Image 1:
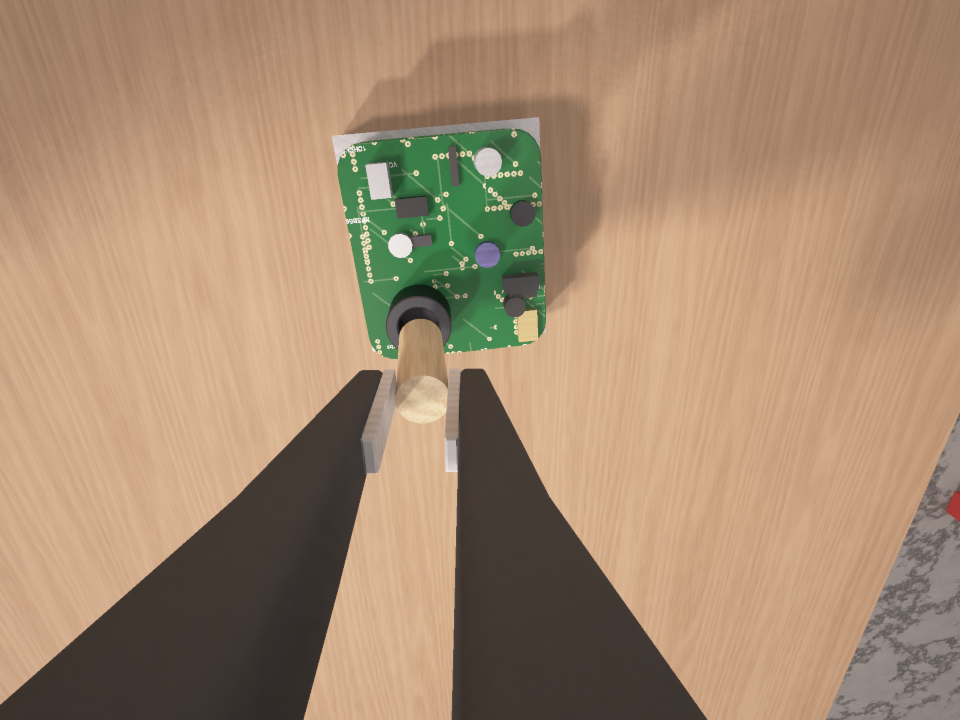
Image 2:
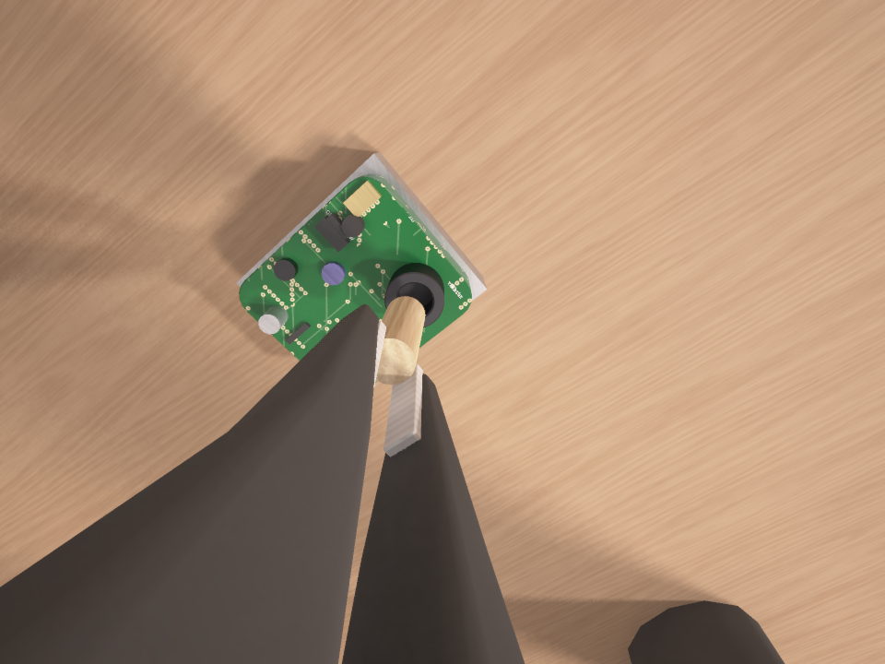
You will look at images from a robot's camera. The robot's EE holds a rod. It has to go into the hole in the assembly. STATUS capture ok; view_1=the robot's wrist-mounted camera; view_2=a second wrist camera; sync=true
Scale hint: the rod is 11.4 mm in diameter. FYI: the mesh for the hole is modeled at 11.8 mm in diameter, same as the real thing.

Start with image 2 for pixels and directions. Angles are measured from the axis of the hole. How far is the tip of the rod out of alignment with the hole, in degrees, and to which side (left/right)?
2 degrees, right
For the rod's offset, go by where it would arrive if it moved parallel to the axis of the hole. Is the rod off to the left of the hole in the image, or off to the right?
It's off to the left.
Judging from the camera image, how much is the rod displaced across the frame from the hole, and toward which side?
1.8 mm toward the left
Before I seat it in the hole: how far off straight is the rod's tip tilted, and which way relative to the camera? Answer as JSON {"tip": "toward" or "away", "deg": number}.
{"tip": "away", "deg": 2}
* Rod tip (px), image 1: [420, 338]
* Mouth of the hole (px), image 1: [418, 327]
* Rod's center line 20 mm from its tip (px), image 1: [421, 371]
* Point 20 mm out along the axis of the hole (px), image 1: [415, 355]
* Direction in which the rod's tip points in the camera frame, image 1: [-0.13, -0.41, 0.90]
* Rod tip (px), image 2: [405, 315]
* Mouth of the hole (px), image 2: [414, 301]
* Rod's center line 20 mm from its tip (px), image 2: [397, 339]
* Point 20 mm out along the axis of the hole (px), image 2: [410, 324]
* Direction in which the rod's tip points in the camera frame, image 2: [0.02, -0.34, 0.94]
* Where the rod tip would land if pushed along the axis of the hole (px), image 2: [408, 301]
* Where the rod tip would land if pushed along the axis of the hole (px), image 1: [422, 322]
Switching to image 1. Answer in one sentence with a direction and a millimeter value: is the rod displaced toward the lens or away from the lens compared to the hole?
It is displaced 1.6 mm toward the lens.
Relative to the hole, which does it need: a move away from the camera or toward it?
away
